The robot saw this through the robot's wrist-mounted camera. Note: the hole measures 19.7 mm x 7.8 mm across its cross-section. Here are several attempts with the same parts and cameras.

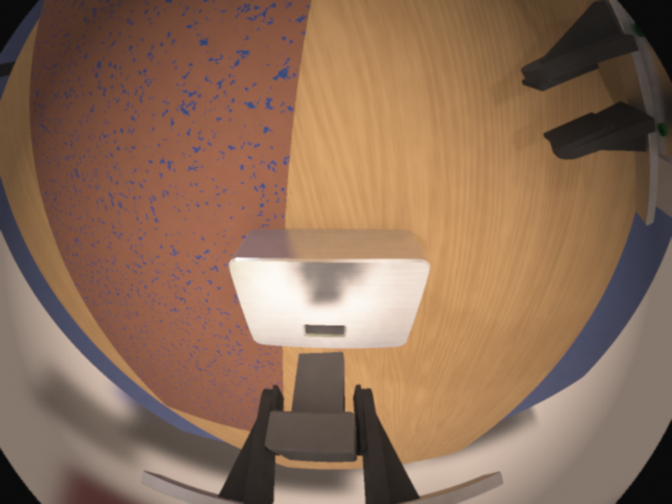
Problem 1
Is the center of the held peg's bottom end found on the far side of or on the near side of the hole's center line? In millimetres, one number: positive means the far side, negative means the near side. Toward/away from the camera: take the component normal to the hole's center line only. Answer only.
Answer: -4
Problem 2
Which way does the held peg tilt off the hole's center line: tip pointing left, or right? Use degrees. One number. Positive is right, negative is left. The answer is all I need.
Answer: 0
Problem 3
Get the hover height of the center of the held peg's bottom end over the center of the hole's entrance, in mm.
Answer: 17 mm

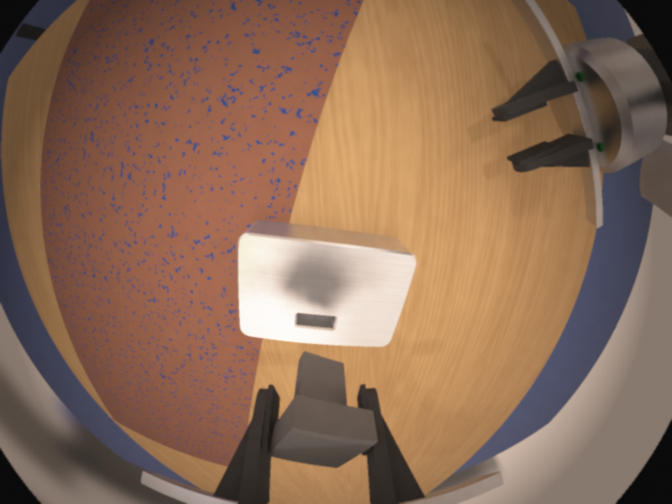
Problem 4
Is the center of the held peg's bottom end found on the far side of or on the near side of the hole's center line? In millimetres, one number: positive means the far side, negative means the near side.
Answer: 5
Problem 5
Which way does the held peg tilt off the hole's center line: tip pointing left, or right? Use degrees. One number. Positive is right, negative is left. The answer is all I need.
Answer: 3
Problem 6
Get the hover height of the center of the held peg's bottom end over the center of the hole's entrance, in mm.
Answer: 22 mm

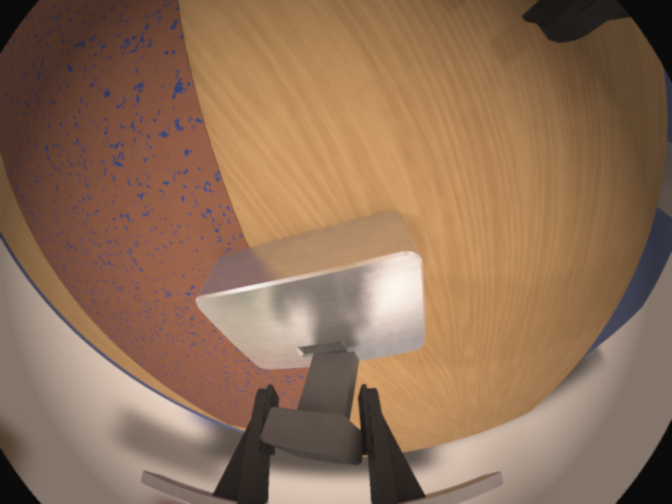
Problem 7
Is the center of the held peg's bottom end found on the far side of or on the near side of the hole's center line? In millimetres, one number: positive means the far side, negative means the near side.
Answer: 2
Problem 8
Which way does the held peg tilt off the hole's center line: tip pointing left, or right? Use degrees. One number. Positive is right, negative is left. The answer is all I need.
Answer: 10
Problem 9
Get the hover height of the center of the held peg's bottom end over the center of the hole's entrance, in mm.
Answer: 2 mm

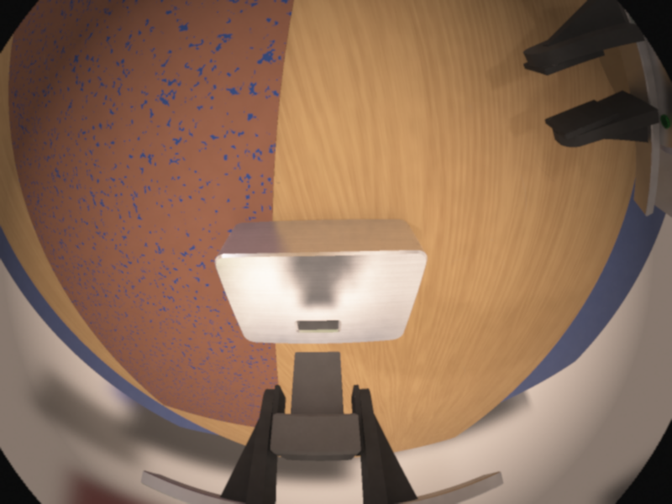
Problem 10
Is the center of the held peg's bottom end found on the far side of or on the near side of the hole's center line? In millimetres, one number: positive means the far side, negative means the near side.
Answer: 0
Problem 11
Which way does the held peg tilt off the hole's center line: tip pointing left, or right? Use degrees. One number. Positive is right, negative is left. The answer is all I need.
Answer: 0
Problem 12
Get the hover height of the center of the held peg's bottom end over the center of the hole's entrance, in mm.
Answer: 16 mm

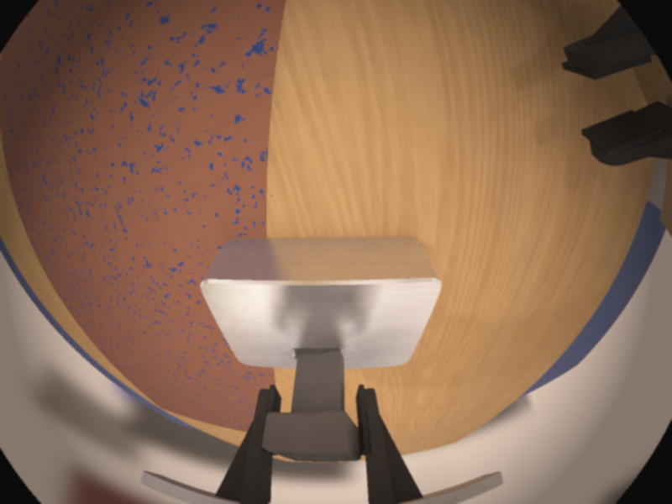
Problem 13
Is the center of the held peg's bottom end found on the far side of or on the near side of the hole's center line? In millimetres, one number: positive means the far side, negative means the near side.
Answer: 1
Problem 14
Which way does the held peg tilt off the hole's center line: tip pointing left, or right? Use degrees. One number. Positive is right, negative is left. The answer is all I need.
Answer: 1
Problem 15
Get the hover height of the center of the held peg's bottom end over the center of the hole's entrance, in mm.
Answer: 0 mm

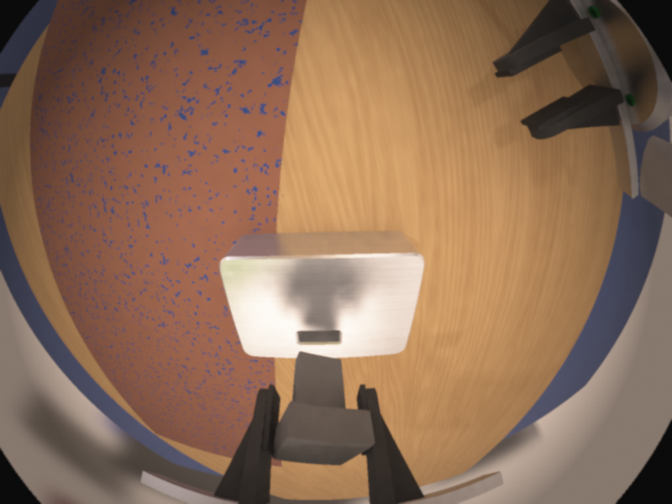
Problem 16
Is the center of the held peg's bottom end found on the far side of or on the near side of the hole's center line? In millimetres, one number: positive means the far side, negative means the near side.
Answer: 3
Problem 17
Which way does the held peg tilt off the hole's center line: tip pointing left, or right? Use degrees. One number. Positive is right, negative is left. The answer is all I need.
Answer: -1
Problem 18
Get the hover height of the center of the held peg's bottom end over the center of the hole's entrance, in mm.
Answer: 11 mm

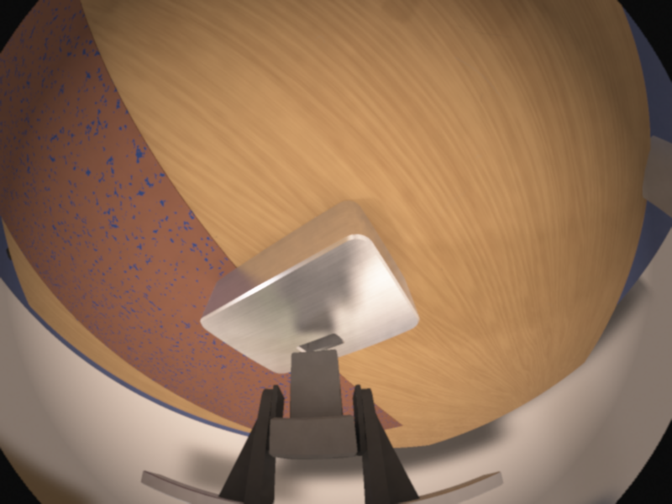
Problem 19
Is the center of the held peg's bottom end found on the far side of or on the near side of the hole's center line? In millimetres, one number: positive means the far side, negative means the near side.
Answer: -3
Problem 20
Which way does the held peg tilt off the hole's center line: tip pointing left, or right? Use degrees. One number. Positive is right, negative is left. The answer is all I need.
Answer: -2
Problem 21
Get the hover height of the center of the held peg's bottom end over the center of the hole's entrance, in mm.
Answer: 6 mm

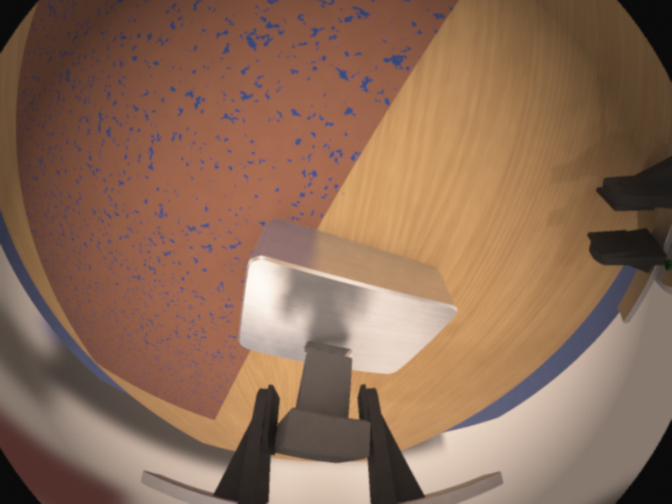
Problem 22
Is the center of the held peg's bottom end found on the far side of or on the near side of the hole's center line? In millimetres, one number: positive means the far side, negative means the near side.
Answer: -2
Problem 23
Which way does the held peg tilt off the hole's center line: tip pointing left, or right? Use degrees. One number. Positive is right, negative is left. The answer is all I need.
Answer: 6
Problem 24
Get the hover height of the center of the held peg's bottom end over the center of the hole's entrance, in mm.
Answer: 4 mm
